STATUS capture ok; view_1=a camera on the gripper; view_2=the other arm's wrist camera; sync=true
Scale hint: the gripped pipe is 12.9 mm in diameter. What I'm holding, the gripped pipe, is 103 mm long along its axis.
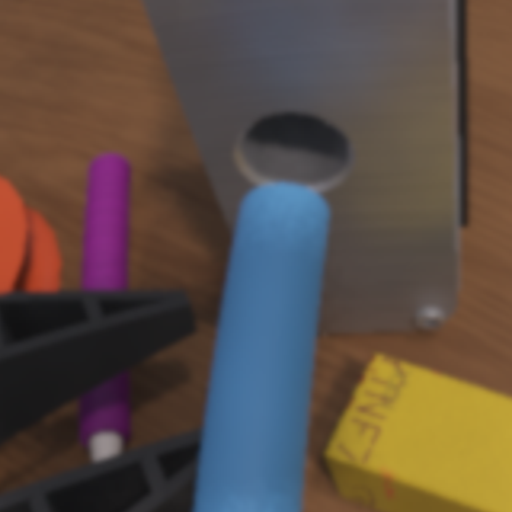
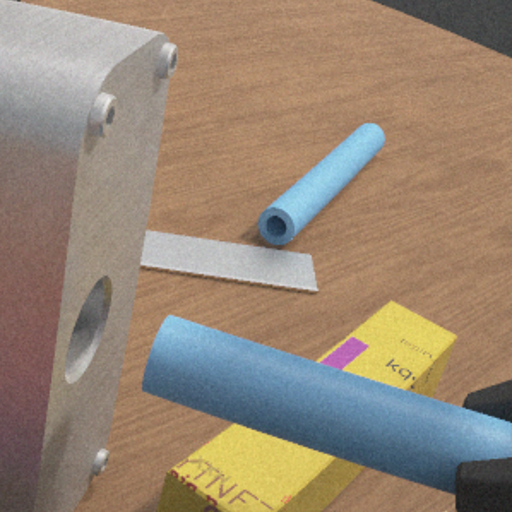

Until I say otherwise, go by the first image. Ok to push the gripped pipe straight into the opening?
Yes. It's lined up and straight, so push it straight in.

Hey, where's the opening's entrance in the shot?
[294, 155]

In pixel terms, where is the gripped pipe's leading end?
[284, 212]

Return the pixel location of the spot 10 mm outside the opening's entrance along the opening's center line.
[286, 203]

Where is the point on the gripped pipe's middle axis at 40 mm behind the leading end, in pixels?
[252, 466]

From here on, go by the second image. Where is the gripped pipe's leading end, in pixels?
[157, 353]

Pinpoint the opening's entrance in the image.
[89, 330]

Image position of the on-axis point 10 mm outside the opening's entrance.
[146, 349]

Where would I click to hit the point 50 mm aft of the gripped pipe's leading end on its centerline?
[457, 451]

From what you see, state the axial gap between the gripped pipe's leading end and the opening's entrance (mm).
11.8 mm

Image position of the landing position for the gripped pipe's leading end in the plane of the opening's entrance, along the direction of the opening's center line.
[89, 330]

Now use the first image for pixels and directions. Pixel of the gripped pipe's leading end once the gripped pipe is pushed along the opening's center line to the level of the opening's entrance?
[294, 155]
